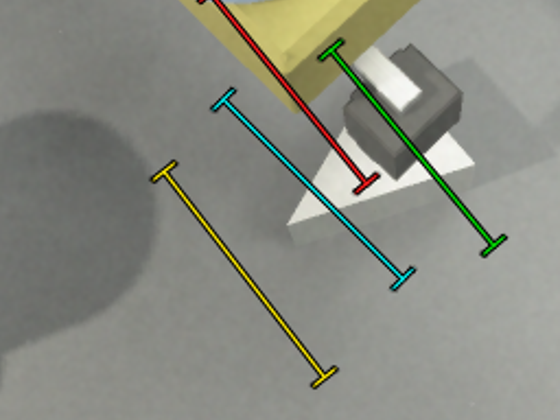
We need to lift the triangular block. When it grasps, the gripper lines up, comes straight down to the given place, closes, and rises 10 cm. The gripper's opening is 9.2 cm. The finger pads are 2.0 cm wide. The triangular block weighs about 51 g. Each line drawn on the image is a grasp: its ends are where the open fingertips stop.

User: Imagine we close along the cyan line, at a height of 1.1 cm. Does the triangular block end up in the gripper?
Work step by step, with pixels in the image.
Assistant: Open fingertips: [223, 99] and [402, 278]
Way in: clear.
The fingers overlap it by 2.7 cm from their tips.
Width at the pads: 2.0 cm
Once gripped, the pads press on it about 20° from head-on.
Weight: about 51 g
Center of mass: [383, 162], 2.3 cm horizontally from the middle of where it's gripped
The pads can hold that.
Answer: Yes
